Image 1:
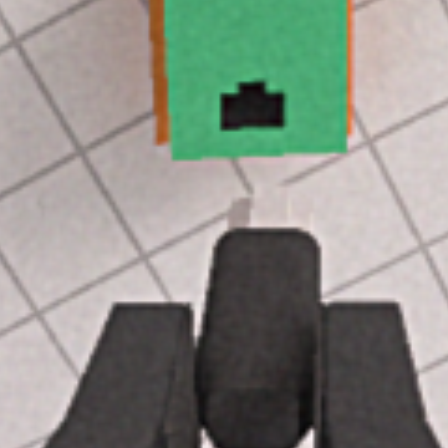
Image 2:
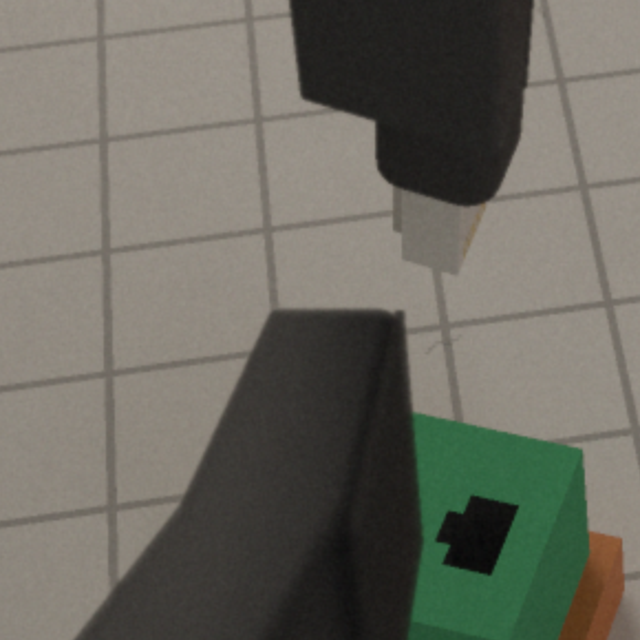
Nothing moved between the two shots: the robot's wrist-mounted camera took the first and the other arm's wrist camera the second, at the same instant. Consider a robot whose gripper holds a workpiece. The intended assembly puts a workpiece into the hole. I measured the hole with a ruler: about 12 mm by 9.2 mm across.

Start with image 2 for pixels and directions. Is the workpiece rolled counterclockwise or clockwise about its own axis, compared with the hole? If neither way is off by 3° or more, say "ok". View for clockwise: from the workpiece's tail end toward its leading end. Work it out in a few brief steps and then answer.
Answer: Across its leading end, its midline runs from [409, 218] to [483, 240]
Matched to the hole, that would run from [409, 218] to [483, 240]
So it's rolled about 0°
=> ok
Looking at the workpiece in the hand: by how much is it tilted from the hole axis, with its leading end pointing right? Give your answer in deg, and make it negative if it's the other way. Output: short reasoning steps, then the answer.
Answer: Leading end at [446, 229]
10 mm back along its center line: [448, 177]
If it were straight, that would be at [438, 166]
The difference has a component of 8.4 px right
At about 9.09 px/mm, that's 8.4 / 9.09 = 0.9 mm
Its tail end leans asin(0.9 / 10) = 5° that way, so its leading end points left
=> -5
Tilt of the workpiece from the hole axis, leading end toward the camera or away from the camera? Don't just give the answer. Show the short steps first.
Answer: If it were straight, the workpiece would be seen about 44° from end-on
It's seen about 35° from end-on
Its tail end leans 44 - 35 = 9° toward the camera, so its leading end points away from the camera
=> away
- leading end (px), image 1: [273, 218]
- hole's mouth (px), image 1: [252, 111]
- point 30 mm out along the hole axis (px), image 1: [260, 156]
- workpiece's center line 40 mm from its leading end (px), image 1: [257, 378]
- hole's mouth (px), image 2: [481, 534]
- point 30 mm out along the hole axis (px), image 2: [462, 393]
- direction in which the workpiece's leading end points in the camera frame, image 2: [-0.11, 0.51, 0.85]
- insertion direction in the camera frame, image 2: [0.01, 0.63, 0.77]
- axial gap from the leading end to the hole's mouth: 59.2 mm
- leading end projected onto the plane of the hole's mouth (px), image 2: [486, 532]
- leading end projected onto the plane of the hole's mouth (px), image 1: [255, 113]
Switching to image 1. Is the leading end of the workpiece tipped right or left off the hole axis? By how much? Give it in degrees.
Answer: right, 6°
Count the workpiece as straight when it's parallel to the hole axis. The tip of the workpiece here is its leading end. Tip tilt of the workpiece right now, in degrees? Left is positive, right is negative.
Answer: -6°
